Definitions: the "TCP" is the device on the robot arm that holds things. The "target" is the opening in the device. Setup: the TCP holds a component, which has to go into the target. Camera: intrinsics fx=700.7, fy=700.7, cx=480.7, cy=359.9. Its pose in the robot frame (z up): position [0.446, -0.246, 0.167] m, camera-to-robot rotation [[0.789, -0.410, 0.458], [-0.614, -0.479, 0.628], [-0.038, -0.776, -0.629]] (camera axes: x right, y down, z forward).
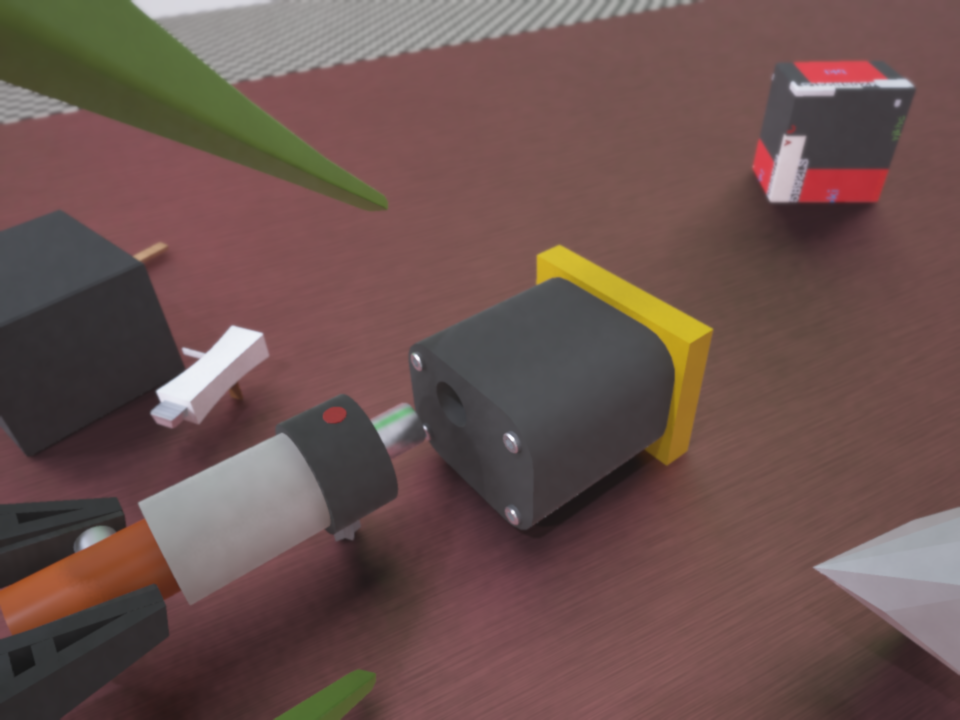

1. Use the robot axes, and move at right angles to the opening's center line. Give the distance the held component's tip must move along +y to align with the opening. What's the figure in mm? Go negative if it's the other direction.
-2.6
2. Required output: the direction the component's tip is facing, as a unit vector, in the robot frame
[1.00, -0.01, 0.00]
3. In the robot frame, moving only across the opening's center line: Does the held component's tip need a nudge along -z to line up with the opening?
no
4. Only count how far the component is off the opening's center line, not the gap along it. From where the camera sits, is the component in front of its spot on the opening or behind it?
behind
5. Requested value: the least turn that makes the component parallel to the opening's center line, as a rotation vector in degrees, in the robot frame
[0, 0, 1]
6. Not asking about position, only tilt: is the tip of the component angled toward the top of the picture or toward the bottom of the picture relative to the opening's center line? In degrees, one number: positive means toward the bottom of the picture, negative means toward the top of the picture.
1
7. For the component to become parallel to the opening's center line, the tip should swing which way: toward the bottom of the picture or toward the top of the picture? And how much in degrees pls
1° up
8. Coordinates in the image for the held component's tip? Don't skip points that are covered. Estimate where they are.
(413, 422)
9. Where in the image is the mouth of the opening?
(450, 404)
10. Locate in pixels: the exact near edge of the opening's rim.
(460, 399)
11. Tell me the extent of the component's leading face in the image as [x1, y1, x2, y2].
[402, 402, 425, 441]
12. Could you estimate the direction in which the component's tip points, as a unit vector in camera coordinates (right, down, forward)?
[0.80, -0.40, 0.45]
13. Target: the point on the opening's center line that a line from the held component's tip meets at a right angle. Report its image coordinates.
(419, 421)
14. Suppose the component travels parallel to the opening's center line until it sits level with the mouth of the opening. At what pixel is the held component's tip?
(444, 405)
